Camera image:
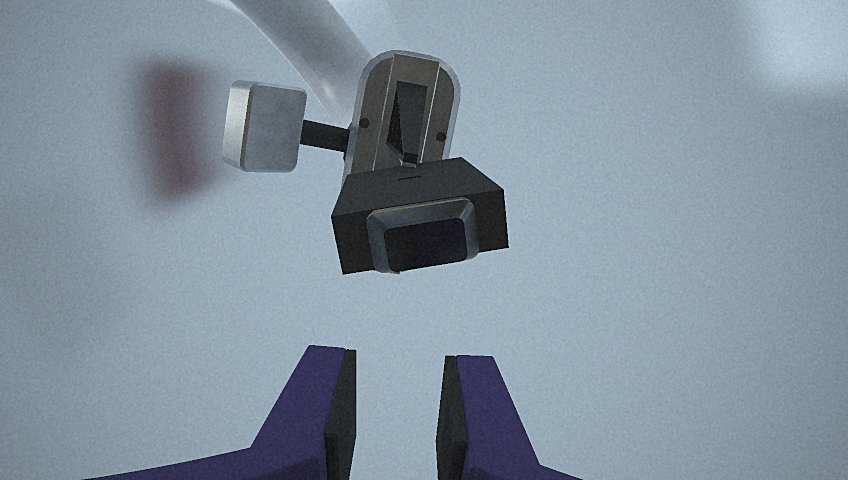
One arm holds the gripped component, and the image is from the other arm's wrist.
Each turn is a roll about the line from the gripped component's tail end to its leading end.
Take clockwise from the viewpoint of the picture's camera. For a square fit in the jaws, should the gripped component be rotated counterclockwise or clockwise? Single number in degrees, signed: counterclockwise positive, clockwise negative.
-19
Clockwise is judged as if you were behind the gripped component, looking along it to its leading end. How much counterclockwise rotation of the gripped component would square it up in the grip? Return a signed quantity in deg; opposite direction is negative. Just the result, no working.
19
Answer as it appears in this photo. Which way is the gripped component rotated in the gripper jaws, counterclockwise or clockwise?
Counterclockwise
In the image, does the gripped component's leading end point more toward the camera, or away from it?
Toward
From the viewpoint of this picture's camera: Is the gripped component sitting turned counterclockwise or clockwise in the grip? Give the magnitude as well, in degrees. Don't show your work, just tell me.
Counterclockwise, 19 deg
